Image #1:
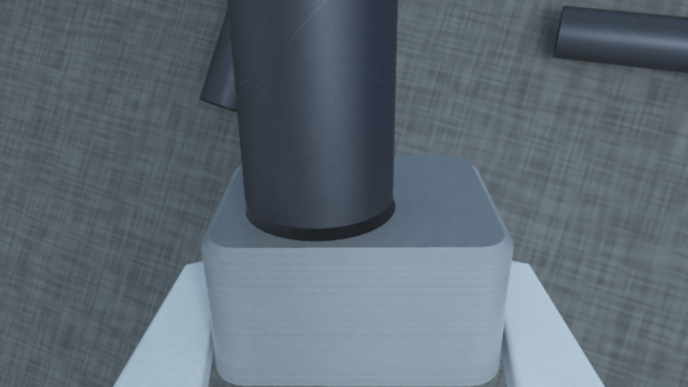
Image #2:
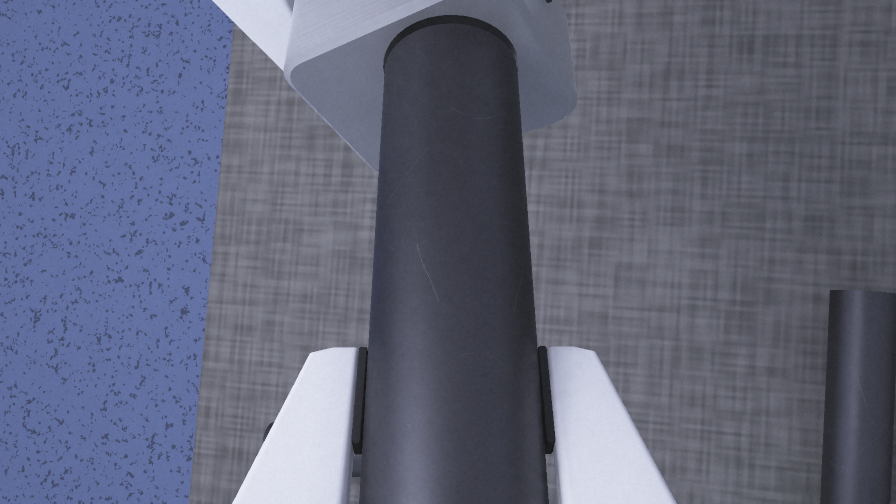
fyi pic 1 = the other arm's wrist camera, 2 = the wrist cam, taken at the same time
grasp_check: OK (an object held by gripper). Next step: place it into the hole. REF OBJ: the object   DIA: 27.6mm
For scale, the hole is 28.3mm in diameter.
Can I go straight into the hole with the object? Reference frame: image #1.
Yes. It's lined up and straight, so slide it straight in.
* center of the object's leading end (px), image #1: (319, 193)
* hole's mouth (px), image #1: (320, 204)
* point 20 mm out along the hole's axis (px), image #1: (317, 102)
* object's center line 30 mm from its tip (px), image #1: (314, 29)
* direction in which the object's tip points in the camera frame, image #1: [0.01, 0.91, 0.42]
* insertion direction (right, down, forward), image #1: [0.01, 0.91, 0.42]
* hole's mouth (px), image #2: (450, 68)
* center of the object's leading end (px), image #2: (450, 76)
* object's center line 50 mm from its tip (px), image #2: (452, 282)
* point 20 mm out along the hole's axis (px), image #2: (451, 141)
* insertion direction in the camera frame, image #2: [0.00, -0.84, 0.55]
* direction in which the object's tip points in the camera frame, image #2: [0.00, -0.84, 0.55]
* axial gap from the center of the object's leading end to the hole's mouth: 2 mm
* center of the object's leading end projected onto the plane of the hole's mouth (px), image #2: (450, 68)
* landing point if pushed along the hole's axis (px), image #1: (319, 205)
